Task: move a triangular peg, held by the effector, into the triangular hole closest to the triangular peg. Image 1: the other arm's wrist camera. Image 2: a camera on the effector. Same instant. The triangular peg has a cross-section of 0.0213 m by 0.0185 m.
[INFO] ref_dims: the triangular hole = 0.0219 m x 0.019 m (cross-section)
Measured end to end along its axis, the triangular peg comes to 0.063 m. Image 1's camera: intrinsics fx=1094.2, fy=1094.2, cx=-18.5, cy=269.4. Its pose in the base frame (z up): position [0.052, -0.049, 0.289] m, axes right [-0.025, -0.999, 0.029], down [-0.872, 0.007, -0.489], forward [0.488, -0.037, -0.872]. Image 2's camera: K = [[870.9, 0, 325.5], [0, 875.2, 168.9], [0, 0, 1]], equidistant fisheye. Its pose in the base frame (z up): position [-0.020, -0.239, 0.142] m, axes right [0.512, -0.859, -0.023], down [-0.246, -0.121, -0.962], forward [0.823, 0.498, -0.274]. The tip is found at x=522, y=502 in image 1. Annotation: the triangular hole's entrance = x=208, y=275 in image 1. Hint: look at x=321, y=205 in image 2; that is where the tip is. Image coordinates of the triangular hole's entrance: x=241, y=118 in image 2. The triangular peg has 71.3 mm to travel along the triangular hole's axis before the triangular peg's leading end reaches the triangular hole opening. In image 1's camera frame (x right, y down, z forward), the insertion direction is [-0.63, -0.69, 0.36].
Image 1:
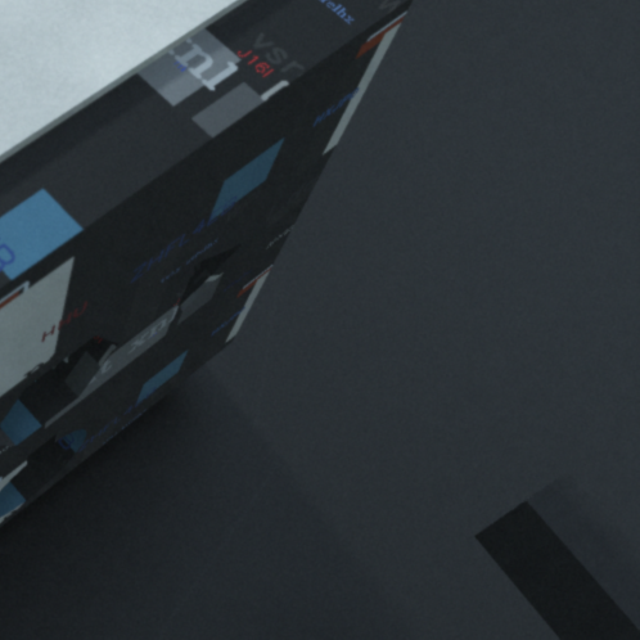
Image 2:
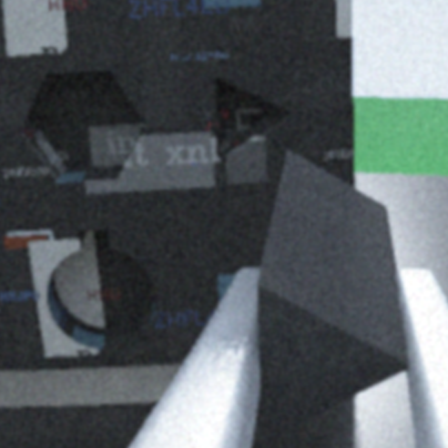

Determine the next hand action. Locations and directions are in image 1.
Tilt the triangular peg's tail end 6° up in the image and 4° away from the camera, pivoting on its tip. Shift the triangular peg 10.2 mm down in the image and 8.1 mm towards the camera. Then slide it straight in.
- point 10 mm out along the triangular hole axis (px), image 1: x=243, y=308
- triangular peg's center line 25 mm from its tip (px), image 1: x=623, y=619
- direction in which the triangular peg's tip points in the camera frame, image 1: [-0.52, -0.75, 0.41]
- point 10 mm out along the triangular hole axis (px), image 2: x=242, y=126
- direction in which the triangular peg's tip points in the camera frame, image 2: [0.01, -0.26, 0.96]
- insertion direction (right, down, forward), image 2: [-0.12, -0.27, 0.96]
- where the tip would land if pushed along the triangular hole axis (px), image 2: x=290, y=122
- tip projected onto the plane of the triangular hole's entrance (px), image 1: x=249, y=246
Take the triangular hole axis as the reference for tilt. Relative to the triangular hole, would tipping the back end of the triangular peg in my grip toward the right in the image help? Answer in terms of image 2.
Yes
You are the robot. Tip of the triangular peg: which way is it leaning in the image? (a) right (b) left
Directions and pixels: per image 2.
a
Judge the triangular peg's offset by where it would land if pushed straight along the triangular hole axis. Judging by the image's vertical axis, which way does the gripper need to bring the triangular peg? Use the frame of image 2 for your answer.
Up
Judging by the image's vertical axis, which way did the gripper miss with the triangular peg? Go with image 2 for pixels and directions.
Down
